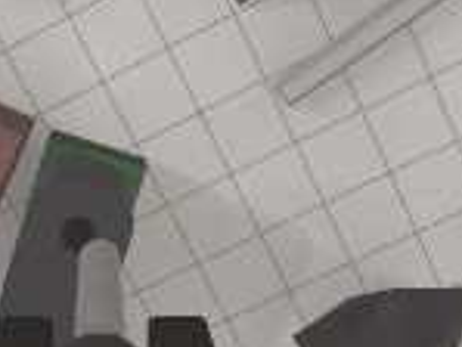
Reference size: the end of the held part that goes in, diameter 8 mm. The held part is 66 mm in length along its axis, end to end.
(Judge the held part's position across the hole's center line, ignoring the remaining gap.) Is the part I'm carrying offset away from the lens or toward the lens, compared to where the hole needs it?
It's offset toward the lens.

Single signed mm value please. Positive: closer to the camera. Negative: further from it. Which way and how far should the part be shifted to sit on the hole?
-3

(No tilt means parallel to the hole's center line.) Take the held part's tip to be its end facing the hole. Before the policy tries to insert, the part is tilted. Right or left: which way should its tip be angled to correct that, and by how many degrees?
Right, 2 degrees

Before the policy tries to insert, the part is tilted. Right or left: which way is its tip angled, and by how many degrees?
Left, 2 degrees

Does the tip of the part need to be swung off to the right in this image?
Yes.

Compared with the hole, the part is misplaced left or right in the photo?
Right

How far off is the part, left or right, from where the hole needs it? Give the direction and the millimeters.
5 mm right
